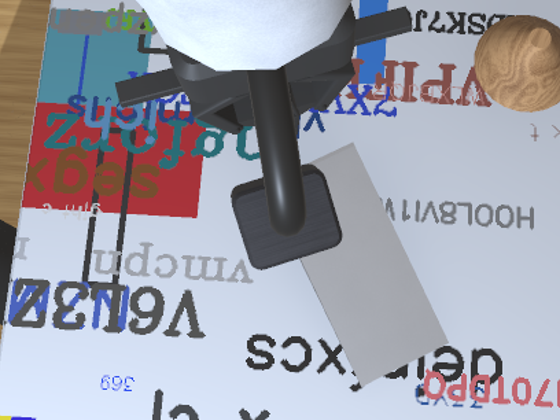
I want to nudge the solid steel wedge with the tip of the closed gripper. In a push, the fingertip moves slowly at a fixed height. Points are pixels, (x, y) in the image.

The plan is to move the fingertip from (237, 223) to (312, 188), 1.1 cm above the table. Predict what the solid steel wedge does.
It slides, and turns clockwise by about 25° (seen from above).
